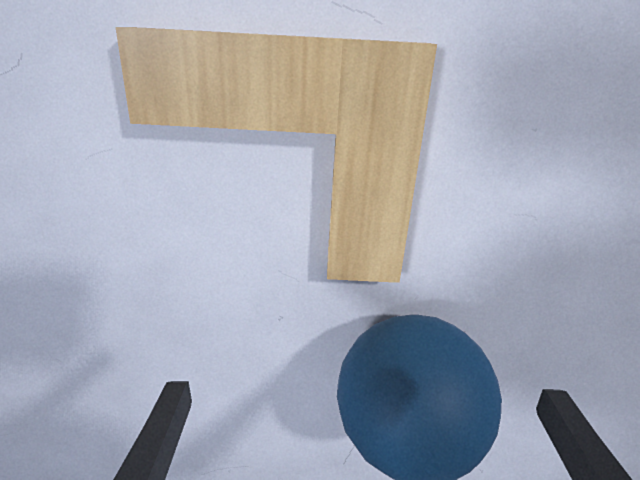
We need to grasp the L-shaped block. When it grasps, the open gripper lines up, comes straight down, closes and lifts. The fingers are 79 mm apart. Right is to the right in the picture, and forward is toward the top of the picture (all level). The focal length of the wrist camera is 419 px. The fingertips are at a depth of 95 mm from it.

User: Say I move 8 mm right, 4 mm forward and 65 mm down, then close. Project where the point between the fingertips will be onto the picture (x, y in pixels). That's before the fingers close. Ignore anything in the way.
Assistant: (372, 247)

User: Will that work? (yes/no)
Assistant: no

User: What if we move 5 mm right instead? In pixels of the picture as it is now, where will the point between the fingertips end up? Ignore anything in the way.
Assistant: (387, 395)
